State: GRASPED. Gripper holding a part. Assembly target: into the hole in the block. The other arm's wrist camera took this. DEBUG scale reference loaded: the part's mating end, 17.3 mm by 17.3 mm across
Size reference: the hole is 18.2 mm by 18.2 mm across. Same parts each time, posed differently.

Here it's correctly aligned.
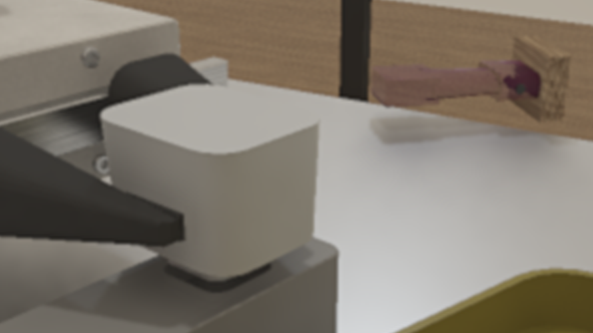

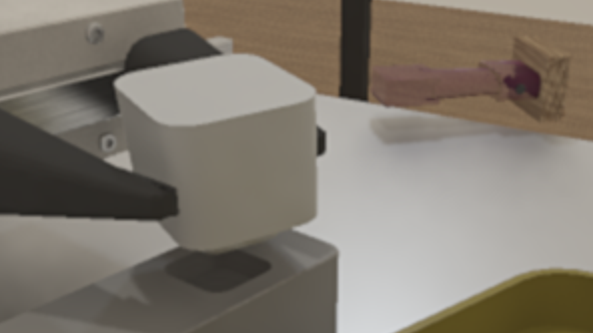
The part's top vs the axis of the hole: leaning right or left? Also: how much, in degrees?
left, 4°
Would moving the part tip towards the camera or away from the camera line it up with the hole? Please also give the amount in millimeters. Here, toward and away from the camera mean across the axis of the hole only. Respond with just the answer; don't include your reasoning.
towards, 1.2 mm
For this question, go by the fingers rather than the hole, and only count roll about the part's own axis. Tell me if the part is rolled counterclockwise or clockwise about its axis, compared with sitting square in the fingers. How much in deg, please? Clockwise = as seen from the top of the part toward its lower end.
clockwise, 22°
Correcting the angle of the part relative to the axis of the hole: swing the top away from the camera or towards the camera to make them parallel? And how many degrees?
away, 1°
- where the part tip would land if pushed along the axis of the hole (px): (230, 264)
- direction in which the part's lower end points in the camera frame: [0.04, 0.85, 0.52]

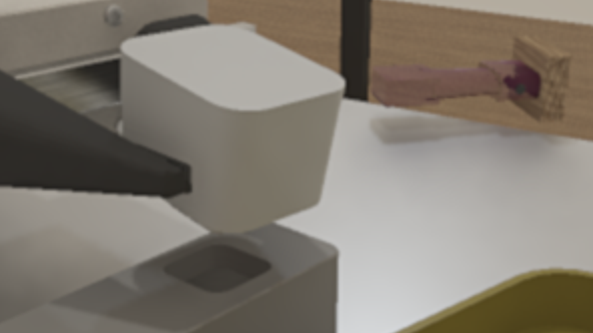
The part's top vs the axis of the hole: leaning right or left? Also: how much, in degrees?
right, 7°
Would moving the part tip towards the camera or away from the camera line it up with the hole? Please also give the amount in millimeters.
towards, 1.4 mm
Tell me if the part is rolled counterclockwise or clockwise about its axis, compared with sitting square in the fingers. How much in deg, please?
0°
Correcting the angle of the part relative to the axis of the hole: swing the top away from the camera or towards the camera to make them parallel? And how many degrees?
away, 6°
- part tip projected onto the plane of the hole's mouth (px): (222, 264)
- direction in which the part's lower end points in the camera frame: [-0.15, 0.81, 0.56]

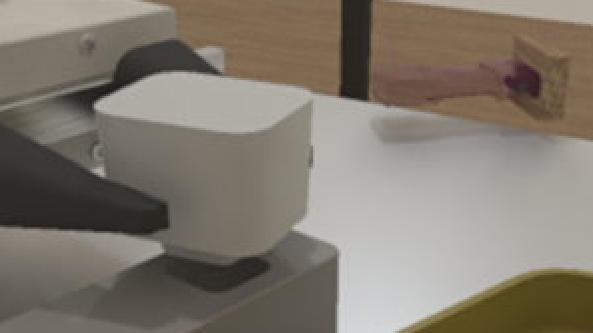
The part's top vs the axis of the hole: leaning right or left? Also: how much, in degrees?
0°
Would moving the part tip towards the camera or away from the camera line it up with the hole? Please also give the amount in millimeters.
towards, 2.3 mm
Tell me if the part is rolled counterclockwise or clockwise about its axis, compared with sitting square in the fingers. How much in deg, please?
counterclockwise, 18°
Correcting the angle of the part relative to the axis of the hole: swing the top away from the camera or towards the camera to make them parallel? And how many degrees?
0°
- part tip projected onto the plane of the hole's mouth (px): (214, 262)
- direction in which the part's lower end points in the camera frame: [-0.02, 0.87, 0.49]

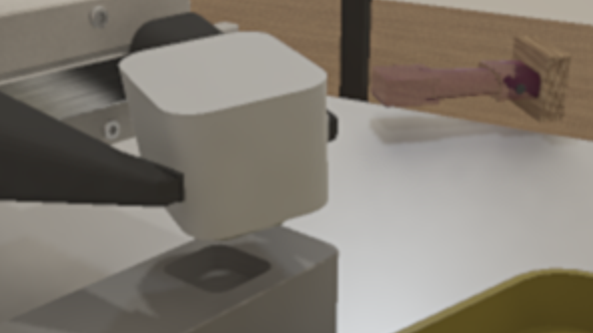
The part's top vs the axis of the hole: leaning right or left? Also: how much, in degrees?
left, 5°
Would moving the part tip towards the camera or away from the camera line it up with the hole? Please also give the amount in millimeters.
away, 1.9 mm
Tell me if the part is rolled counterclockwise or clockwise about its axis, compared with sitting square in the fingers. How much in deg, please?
clockwise, 24°
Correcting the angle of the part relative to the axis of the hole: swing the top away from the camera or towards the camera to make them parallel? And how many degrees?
away, 4°
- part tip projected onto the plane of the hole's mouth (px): (240, 270)
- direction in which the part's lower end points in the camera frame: [0.05, 0.82, 0.56]

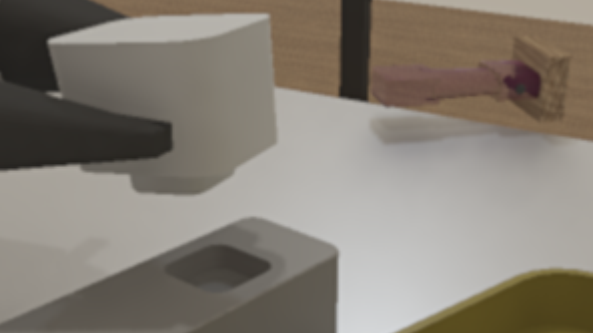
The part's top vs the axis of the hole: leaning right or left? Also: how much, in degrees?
left, 5°
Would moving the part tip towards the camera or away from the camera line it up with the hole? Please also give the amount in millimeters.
towards, 5.3 mm
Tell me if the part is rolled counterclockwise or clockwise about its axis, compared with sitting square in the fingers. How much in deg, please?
clockwise, 5°
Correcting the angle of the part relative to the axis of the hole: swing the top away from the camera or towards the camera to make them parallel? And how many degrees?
towards, 6°
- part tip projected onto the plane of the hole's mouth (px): (189, 257)
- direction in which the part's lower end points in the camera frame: [0.08, 0.91, 0.42]

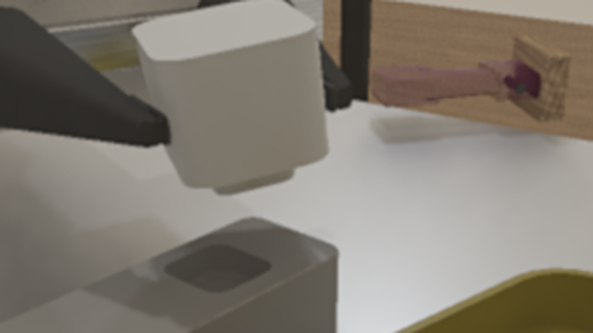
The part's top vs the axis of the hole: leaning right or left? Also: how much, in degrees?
left, 9°
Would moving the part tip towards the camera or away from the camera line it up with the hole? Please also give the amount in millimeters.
towards, 6.3 mm
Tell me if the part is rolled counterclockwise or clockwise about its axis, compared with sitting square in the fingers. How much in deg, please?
clockwise, 17°
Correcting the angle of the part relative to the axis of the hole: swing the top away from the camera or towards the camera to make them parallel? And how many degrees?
0°
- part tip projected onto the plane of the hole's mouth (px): (251, 253)
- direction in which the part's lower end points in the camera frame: [0.13, 0.85, 0.50]
